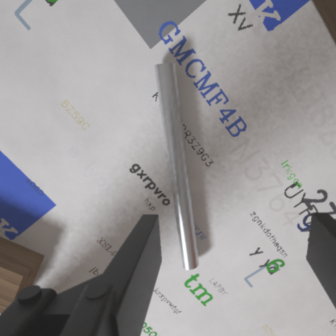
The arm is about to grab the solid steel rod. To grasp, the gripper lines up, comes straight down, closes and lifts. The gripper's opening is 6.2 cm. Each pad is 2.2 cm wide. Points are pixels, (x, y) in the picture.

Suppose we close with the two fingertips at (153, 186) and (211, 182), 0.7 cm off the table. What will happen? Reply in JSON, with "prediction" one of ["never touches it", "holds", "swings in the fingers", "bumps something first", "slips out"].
{"prediction": "holds"}
